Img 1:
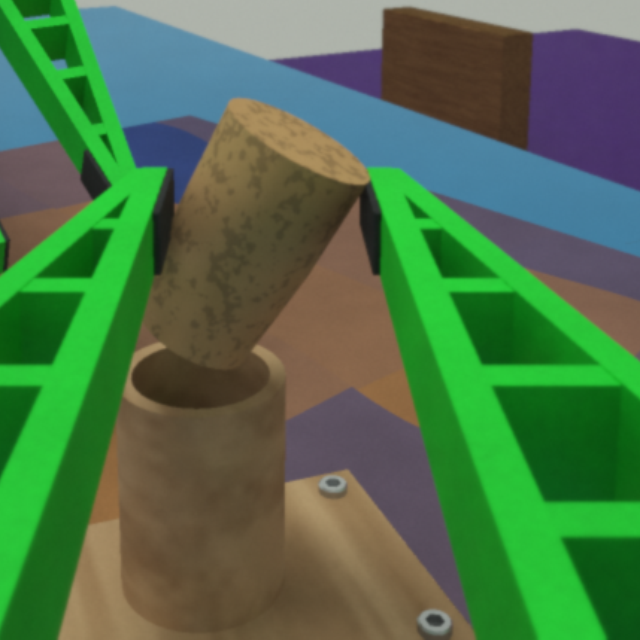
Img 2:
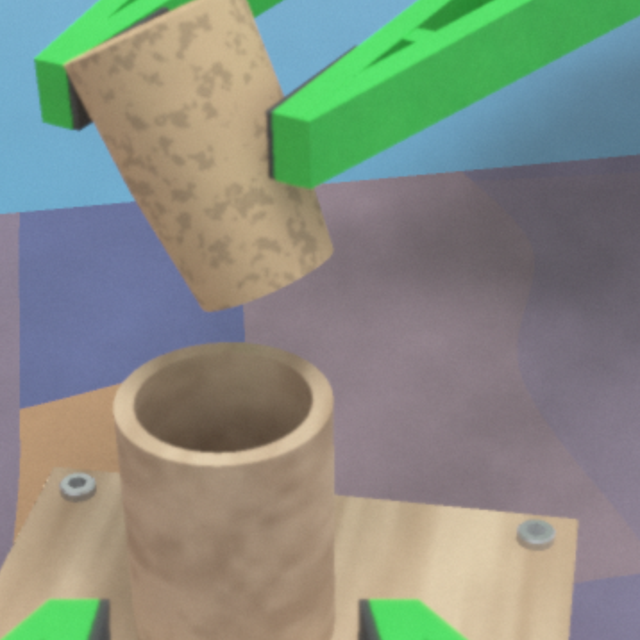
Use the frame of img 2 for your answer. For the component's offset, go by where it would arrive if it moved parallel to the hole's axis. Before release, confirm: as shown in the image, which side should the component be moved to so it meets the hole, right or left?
Left

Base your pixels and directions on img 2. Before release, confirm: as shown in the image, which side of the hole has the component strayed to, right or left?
Right

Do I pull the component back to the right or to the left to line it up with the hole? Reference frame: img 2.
left

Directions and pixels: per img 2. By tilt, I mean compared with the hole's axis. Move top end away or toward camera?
toward

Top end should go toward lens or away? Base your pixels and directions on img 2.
toward

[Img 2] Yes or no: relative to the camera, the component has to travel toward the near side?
Yes

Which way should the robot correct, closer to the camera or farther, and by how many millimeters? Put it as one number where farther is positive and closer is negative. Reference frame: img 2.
-8 mm

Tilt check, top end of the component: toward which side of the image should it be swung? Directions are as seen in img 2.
Right
